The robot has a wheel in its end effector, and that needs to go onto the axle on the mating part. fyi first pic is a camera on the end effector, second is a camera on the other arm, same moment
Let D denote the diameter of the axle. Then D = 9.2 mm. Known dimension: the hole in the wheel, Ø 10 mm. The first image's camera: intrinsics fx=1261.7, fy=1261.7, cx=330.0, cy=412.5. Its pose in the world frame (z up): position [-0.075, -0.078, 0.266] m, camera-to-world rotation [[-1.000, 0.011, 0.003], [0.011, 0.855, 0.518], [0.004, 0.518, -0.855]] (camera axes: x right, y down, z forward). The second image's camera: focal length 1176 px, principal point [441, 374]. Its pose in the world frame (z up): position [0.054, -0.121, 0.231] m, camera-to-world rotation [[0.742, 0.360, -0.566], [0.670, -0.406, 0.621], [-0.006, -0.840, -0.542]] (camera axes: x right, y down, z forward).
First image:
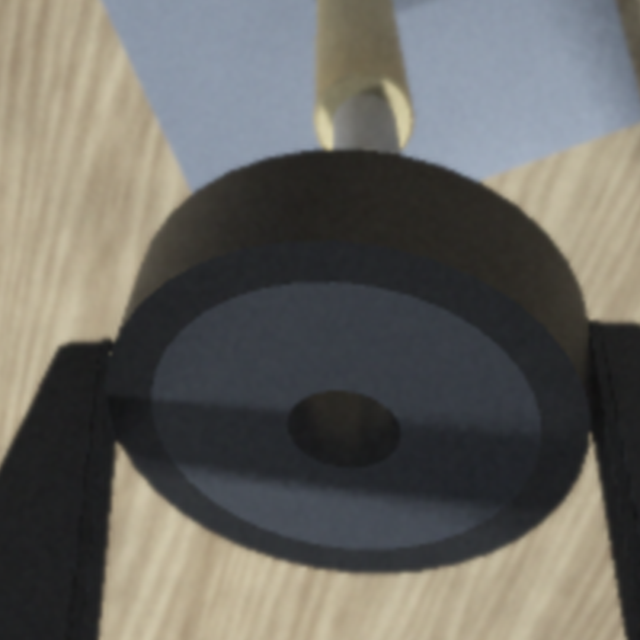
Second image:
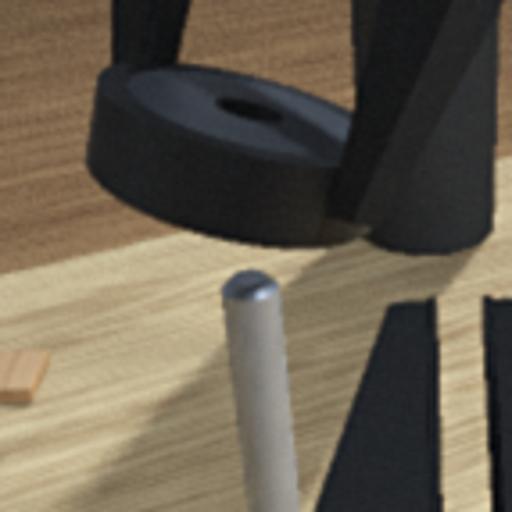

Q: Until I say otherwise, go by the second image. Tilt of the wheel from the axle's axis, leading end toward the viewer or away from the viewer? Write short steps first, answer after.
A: If it were straight, the wheel would be seen about 67° from end-on
It's seen about 71° from end-on
Its tail end leans 71 - 67 = 4° away from the viewer, so its leading end points toward the viewer
So: toward
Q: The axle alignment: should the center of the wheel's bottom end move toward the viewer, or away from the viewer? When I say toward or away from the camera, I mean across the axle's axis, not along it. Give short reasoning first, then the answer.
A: The second image: leading end at [231, 191], axle at [248, 277]
The first image: leading end at [359, 331], axle at [378, 286]
Let g be the gap along the axis, d the offset away from the second image's camera, and s the offset to the right in the second image
s ≈ -1.1 mm
In the second image it looks 12.8 mm out along the axis: 0.89 g + 0.46 d = 12.8
In the first image it looks -2.1 mm across the axis (right is positive): 0.75 d - 0.67 s = -2.1
Solving: g = 16.3 mm, d = -3.8 mm
So: away
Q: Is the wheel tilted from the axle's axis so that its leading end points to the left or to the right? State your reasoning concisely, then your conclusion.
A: Leading end at [231, 191]
10 mm back along its center line: [245, 127]
If it were straight, that would be at [224, 127]
The difference has a component of 20.9 px to the right
At about 7.07 px/mm, that's 20.9 / 7.07 = 3.0 mm
Its tail end leans asin(3.0 / 10) = 17° that way, so its leading end points to the left
So: left
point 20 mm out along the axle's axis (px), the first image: [385, 379]
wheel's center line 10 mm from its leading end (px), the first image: [347, 409]
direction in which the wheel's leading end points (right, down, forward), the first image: [0.12, -0.73, 0.67]
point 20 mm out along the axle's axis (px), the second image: [235, 158]
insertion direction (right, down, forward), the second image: [0.01, 0.84, 0.54]
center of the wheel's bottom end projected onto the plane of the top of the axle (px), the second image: [242, 289]
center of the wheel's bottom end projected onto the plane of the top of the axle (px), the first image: [355, 259]
